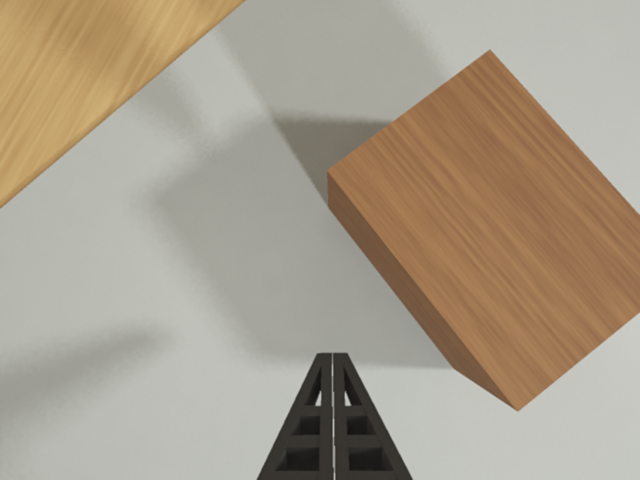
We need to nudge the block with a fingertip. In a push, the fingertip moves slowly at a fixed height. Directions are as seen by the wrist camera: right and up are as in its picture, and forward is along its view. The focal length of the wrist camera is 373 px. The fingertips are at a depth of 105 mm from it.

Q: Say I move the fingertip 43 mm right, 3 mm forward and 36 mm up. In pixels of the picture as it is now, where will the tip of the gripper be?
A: (480, 233)

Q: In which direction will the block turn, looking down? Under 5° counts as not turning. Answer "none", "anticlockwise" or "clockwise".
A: none

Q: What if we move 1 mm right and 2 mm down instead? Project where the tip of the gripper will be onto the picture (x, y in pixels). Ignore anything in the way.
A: (334, 370)

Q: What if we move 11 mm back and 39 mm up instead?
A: (333, 220)
